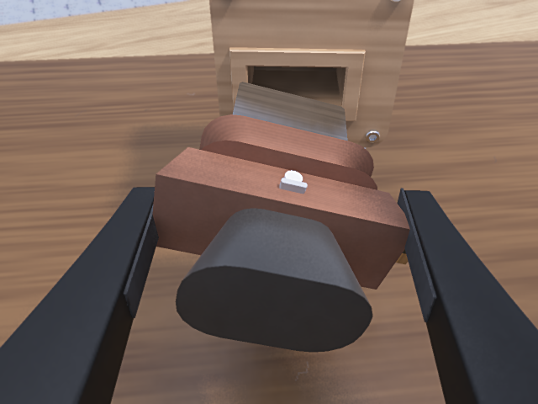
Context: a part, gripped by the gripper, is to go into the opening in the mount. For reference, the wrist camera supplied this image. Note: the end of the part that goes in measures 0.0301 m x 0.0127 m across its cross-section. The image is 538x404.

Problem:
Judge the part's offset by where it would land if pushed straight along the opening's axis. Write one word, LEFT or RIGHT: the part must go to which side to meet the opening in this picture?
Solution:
RIGHT
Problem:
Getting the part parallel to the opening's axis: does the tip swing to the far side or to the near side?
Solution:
Far side
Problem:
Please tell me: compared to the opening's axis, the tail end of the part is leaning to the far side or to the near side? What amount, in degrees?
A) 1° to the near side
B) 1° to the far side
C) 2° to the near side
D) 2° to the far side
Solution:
D
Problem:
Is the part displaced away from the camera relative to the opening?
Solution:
No
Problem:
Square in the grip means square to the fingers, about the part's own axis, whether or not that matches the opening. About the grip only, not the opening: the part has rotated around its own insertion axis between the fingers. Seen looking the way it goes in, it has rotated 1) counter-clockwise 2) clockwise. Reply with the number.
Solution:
2
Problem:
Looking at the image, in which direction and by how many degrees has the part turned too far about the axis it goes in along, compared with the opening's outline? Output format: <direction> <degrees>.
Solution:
clockwise 14
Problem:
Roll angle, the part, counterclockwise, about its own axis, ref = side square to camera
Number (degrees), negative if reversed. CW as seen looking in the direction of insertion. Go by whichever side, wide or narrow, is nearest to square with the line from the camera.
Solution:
-12
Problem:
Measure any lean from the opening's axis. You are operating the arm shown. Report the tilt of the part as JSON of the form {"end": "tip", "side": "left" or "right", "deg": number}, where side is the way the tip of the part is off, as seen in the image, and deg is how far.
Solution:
{"end": "tip", "side": "right", "deg": 2}
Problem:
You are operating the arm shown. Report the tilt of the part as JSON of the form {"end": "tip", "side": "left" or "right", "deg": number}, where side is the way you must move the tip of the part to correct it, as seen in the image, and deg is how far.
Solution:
{"end": "tip", "side": "left", "deg": 2}
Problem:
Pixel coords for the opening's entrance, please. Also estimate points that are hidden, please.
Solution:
(296, 87)
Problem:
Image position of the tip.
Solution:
(287, 112)
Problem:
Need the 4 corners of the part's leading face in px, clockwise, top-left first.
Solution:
(242, 81), (341, 106), (327, 139), (234, 117)
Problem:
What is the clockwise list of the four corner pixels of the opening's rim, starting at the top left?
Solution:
(247, 67), (346, 68), (341, 107), (248, 106)
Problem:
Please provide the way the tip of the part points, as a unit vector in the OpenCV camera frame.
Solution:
[0.05, -0.69, 0.72]
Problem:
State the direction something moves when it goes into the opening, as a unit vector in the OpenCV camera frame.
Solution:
[0.02, -0.67, 0.74]
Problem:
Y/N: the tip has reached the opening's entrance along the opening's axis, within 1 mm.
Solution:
No
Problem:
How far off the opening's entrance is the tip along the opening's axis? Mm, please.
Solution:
21 mm
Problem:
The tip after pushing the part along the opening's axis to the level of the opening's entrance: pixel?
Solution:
(287, 78)
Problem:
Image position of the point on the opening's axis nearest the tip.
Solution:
(296, 122)
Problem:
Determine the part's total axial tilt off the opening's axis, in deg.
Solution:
3°
